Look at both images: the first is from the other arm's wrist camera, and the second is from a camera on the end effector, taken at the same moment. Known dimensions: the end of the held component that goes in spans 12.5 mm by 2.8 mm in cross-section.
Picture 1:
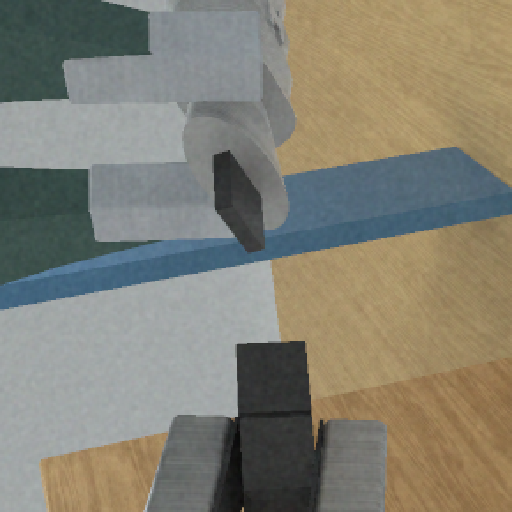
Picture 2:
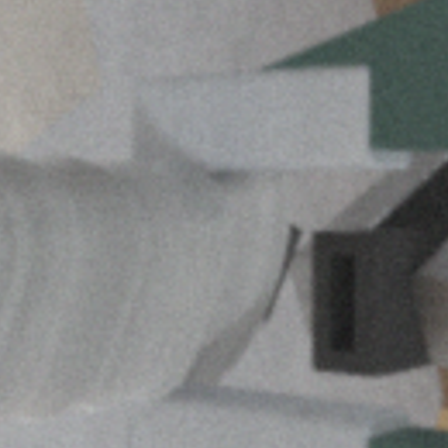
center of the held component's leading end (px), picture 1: [240, 230]
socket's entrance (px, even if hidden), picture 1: [270, 375]
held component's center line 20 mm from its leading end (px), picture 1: [234, 129]
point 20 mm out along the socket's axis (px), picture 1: [262, 264]
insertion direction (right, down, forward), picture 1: [0.11, 0.87, -0.48]
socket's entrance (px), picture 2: [342, 303]
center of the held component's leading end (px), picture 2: [277, 271]
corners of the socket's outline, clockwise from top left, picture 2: [329, 253], [355, 254], [354, 353], [329, 351]
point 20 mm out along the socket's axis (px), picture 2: [265, 312]
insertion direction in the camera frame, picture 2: [0.65, 0.02, 0.76]
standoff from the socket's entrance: 22.6 mm
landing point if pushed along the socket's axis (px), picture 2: [363, 264]
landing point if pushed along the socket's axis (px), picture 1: [248, 357]
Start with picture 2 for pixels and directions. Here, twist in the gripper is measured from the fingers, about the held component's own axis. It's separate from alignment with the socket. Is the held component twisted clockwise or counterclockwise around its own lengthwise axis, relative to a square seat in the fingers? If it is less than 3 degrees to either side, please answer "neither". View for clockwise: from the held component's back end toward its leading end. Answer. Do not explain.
clockwise
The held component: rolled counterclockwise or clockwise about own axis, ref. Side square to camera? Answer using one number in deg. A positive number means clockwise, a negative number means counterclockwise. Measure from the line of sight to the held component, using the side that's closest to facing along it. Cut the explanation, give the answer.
29
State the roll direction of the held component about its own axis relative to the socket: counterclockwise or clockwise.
clockwise
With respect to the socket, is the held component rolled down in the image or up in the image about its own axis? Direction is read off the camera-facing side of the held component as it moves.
down
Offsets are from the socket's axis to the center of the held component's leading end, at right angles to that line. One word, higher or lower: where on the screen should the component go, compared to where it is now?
lower
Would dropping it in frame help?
Yes
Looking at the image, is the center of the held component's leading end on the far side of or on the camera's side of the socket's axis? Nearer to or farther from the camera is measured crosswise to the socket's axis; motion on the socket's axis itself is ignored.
camera's side
